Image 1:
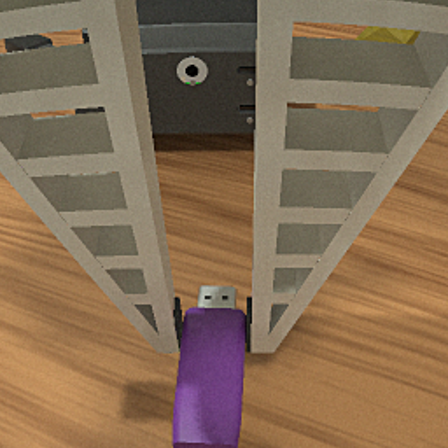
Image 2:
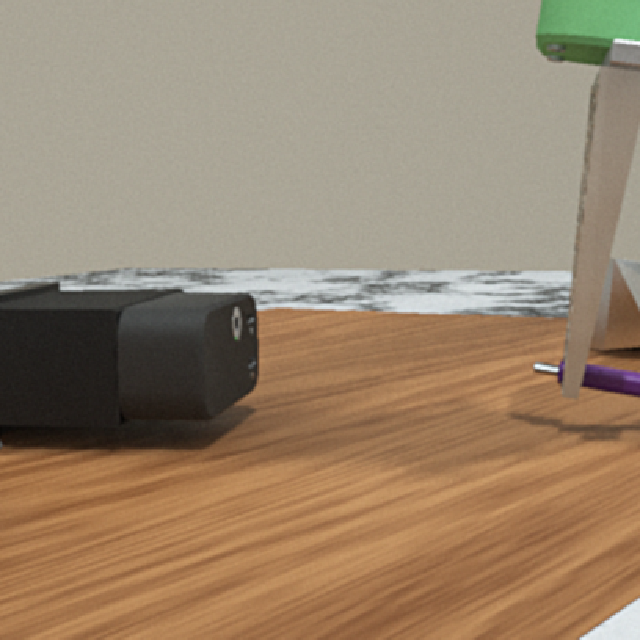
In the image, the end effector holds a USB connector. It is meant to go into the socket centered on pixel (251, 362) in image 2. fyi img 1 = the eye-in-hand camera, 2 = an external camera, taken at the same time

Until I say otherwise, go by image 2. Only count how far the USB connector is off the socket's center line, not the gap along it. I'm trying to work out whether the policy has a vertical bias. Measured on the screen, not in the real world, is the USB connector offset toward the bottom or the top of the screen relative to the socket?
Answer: Bottom
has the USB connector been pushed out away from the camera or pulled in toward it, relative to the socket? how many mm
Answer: pulled in toward the camera, 6 mm
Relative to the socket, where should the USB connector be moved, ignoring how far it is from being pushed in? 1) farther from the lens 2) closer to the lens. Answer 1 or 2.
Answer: 1
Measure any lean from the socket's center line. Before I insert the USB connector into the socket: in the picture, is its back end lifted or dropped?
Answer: Dropped
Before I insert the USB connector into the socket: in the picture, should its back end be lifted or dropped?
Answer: Lifted
